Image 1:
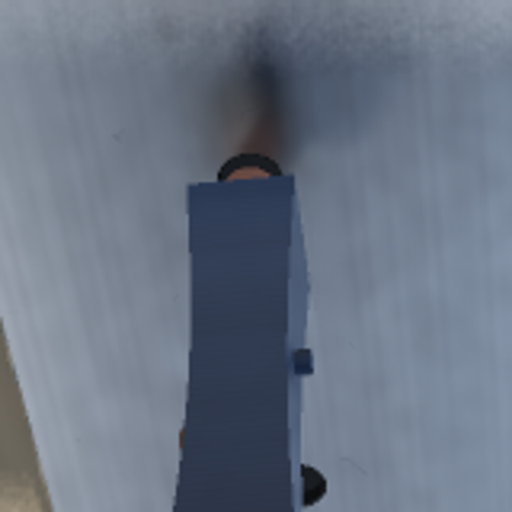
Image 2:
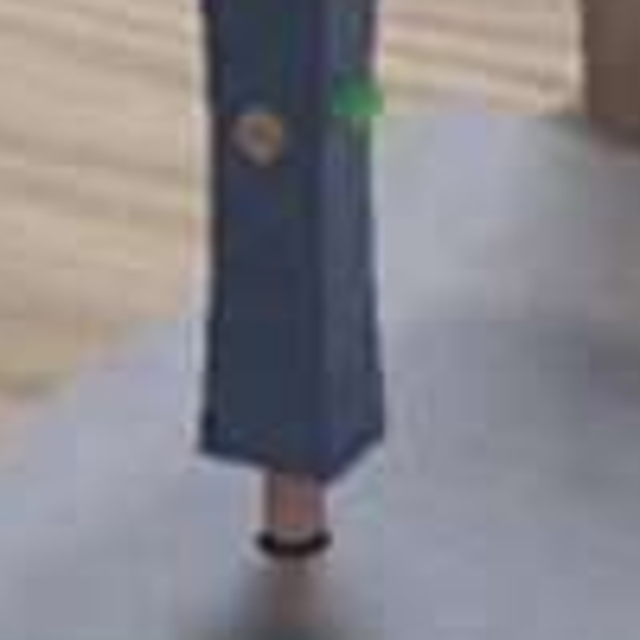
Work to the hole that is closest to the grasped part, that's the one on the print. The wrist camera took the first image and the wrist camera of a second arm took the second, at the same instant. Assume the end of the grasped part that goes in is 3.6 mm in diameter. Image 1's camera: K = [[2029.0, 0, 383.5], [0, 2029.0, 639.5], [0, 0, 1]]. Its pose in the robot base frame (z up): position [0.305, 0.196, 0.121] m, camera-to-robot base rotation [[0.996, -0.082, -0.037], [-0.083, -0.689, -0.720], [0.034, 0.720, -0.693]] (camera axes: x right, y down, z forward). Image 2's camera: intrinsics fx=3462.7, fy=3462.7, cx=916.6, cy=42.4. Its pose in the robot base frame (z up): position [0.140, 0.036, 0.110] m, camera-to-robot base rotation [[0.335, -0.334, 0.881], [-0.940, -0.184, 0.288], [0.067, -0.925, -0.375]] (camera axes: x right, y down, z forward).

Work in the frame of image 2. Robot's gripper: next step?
It's lined up and straight, so slide it straight in.
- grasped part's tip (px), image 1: x=250, y=190
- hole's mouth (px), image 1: x=250, y=182
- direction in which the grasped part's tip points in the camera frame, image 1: [-0.03, -0.72, 0.70]
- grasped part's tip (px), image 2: x=293, y=526
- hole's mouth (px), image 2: x=293, y=539
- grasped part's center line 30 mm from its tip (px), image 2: x=290, y=41
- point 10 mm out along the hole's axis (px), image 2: x=293, y=385
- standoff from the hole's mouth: 1 mm
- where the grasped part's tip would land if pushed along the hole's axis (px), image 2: x=293, y=539
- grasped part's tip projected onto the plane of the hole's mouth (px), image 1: x=250, y=182
